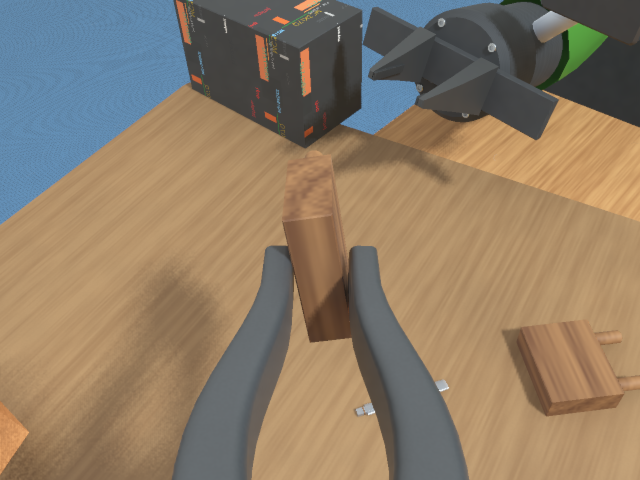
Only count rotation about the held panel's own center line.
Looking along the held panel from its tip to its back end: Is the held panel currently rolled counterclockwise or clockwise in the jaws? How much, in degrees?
Clockwise, 9 degrees
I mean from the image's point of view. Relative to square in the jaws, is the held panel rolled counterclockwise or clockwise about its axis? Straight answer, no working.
Counterclockwise
